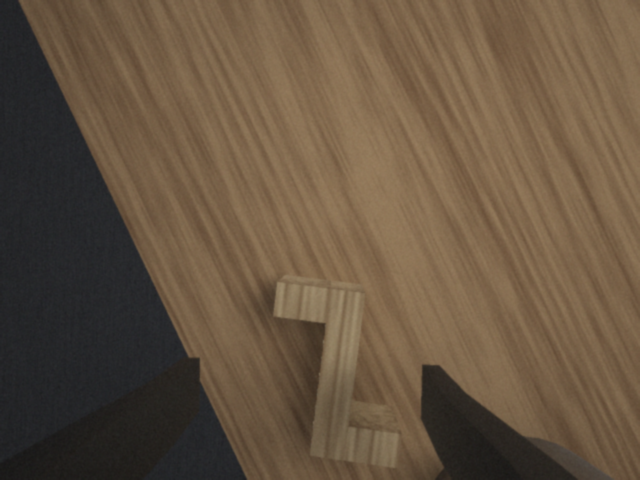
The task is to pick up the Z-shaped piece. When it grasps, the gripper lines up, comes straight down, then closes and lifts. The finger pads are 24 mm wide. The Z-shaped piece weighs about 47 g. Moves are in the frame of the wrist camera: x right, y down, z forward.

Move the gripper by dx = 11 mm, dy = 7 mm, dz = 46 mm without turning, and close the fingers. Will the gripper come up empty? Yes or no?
No

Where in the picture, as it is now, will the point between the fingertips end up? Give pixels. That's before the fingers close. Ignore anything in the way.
[331, 367]

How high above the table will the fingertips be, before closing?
16 mm
